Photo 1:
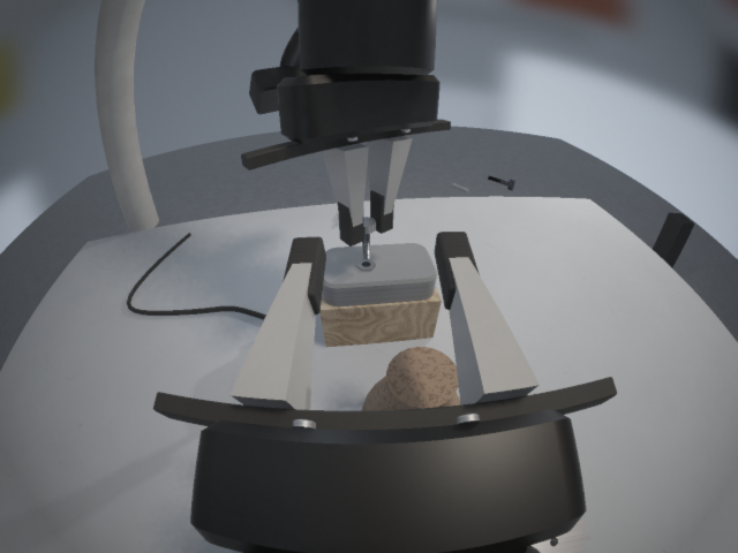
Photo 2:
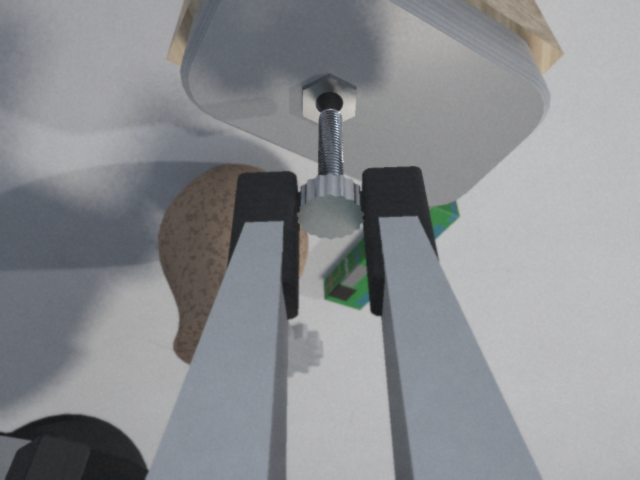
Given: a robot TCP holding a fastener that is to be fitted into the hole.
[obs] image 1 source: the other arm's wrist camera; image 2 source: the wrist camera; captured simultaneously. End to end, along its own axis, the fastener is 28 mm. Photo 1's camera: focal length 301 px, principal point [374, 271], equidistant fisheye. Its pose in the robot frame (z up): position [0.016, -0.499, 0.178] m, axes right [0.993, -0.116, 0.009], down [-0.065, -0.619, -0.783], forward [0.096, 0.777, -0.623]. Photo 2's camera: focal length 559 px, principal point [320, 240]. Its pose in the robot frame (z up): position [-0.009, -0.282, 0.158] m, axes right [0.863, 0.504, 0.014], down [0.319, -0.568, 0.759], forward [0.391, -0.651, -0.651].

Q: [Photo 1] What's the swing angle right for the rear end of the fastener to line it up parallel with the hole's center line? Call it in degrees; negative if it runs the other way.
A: 0

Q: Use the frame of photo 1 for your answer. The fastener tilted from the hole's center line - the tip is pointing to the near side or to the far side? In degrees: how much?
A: 2° to the far side

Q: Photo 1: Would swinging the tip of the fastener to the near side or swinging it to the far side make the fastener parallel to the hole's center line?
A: near side
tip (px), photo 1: [366, 258]
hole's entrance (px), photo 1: [366, 264]
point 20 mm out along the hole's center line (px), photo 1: [366, 238]
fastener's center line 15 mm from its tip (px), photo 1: [366, 239]
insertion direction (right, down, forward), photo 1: [-0.01, 0.78, 0.62]
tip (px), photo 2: [330, 117]
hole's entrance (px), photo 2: [329, 103]
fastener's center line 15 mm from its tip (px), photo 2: [330, 168]
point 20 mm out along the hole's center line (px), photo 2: [332, 166]
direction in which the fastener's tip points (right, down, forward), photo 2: [0.01, -0.78, 0.63]
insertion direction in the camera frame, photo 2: [-0.01, -0.76, 0.65]
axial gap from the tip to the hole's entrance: 4.8 mm
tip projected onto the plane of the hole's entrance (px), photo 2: [330, 103]
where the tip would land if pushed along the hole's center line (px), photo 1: [366, 264]
